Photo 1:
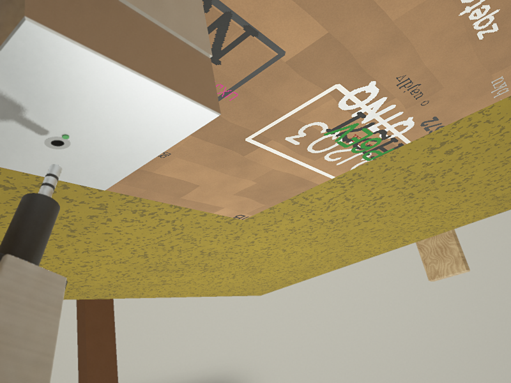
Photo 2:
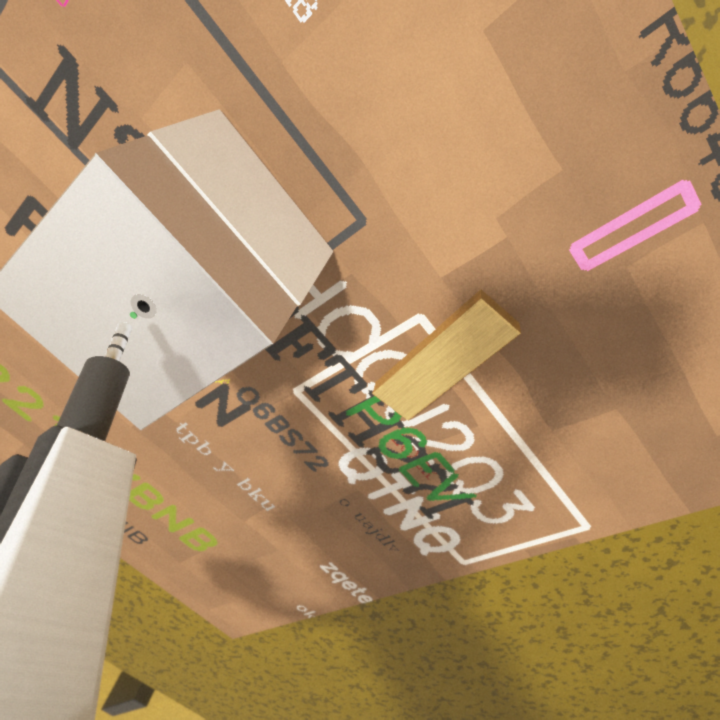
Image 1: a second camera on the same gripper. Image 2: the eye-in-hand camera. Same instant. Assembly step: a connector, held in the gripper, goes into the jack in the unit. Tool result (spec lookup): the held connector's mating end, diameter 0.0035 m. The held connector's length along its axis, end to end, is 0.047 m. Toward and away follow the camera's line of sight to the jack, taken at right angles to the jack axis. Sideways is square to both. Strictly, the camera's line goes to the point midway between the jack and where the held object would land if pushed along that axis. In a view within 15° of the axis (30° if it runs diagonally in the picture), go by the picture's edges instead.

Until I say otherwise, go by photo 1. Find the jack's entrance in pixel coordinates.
(57, 143)
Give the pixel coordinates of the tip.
(56, 166)
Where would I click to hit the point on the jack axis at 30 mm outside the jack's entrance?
(58, 236)
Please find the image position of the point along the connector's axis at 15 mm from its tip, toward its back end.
(39, 207)
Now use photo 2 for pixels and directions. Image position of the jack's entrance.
(143, 306)
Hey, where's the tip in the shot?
(125, 325)
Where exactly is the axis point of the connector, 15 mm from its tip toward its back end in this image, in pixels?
(106, 372)
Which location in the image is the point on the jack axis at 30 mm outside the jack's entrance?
(67, 370)
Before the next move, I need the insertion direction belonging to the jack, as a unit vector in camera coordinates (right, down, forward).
[0.19, -0.55, 0.81]
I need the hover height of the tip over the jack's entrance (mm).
8.6
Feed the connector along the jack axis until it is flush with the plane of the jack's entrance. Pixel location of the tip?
(144, 309)
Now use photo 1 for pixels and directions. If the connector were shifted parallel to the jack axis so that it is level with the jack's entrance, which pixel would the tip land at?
(56, 141)
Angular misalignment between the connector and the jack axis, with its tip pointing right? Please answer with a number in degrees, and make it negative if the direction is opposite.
+16
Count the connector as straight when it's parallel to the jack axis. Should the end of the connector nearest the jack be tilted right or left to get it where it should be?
left
